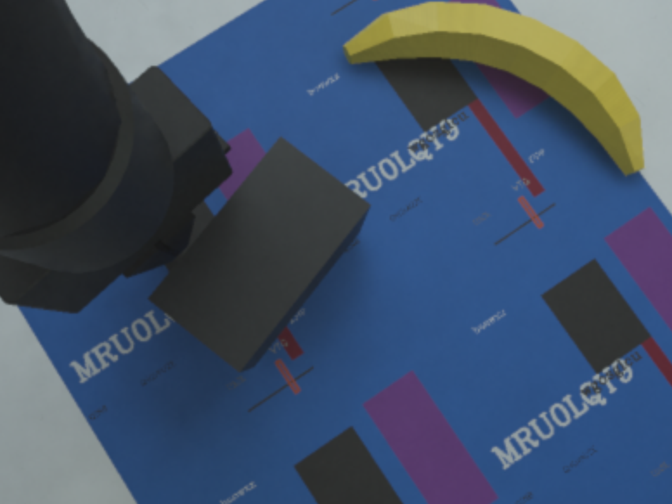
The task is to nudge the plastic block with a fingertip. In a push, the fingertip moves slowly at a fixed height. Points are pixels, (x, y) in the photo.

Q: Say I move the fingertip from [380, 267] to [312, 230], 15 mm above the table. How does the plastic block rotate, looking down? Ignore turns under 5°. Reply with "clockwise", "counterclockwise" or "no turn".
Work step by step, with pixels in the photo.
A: In the photo, it goes mostly left.
The center of mass is at [266, 261]. Projected to the push's height, it's at [268, 266].
The push's line passes above the center of mass.
Pushing left, above the center of mass, turns it counterclockwise.
Answer: counterclockwise
